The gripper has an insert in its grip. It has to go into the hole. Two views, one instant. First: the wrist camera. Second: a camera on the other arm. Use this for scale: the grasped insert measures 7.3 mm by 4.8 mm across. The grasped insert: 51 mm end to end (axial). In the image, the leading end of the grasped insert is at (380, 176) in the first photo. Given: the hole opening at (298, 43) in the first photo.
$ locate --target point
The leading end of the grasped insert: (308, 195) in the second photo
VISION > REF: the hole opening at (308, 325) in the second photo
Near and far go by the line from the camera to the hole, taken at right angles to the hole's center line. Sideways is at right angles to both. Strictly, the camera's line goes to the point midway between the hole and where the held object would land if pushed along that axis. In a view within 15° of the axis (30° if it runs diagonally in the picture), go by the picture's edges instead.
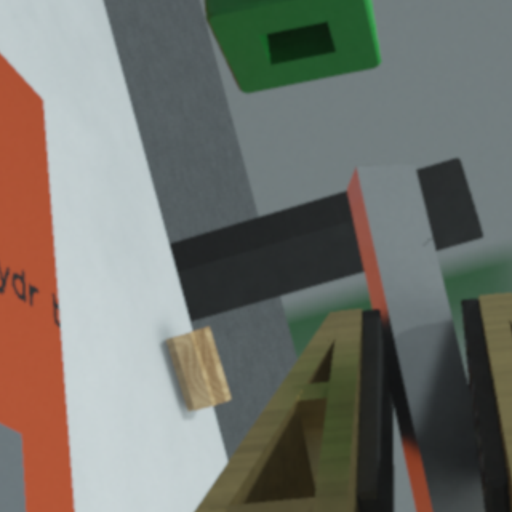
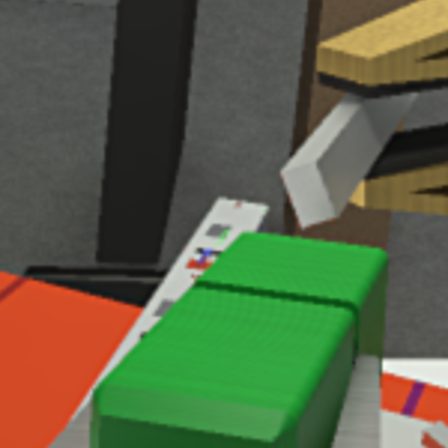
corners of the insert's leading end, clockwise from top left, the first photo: (356, 165), (414, 164), (403, 186), (346, 187)
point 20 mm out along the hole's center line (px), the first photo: (316, 189)
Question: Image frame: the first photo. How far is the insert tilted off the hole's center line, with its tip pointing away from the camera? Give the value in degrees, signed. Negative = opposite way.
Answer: 0.6
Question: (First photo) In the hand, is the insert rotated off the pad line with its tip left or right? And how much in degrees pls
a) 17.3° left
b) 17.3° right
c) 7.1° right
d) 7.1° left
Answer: d
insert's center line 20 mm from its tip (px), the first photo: (415, 327)
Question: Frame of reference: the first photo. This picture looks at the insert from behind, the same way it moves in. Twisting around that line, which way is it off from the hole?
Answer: Clockwise.
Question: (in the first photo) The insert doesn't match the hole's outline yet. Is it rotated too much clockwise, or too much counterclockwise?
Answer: It's rotated too much clockwise.
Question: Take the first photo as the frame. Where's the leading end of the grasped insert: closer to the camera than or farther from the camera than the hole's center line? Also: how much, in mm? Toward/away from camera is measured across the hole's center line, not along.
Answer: 5 mm farther
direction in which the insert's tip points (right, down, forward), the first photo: [-0.20, -0.92, 0.34]
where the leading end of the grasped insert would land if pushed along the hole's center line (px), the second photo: (260, 252)
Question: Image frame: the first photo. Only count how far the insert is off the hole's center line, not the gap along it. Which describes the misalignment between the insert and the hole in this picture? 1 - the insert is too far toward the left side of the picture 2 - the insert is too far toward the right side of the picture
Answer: 2
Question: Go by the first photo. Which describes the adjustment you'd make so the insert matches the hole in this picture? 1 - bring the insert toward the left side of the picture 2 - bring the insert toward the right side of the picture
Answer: 1
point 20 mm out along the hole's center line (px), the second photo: (358, 246)
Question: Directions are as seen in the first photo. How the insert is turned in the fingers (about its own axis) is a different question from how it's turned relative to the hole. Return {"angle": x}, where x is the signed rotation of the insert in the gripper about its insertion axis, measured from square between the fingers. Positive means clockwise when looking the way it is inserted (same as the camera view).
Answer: {"angle": 21.4}
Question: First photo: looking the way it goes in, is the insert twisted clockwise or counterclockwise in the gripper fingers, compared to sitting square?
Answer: clockwise
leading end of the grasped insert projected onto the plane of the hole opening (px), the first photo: (362, 60)
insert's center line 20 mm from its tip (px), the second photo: (353, 134)
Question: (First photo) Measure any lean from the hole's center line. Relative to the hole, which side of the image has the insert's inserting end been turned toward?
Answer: Left
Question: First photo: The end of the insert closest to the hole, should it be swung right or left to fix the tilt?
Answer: It should be swung right.
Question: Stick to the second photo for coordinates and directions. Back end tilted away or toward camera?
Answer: toward
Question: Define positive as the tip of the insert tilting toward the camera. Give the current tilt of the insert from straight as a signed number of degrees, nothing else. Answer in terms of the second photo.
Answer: -3.3
